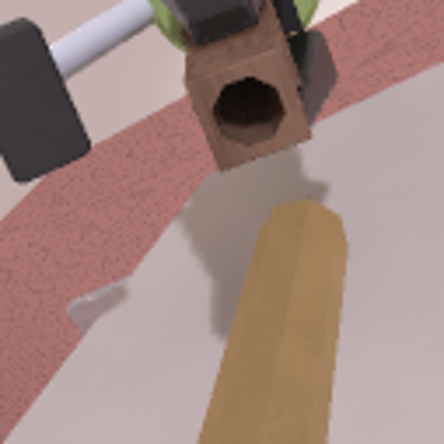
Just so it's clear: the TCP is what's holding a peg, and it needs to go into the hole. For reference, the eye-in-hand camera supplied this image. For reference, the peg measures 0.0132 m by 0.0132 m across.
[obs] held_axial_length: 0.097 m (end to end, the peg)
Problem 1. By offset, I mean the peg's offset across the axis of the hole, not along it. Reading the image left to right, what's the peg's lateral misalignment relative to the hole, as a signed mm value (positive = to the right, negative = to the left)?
+6.0 mm
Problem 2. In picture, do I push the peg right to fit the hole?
No
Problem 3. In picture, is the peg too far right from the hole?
Yes
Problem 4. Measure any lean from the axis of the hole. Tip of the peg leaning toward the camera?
Yes
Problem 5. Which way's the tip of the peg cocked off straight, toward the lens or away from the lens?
Toward
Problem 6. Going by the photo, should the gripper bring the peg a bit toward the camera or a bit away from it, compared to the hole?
A bit toward the camera, 2.4 mm.
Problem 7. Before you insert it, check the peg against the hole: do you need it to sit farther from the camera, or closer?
Closer
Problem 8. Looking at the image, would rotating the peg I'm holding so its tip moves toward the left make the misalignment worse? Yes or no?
No
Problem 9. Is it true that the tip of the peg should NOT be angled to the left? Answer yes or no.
no
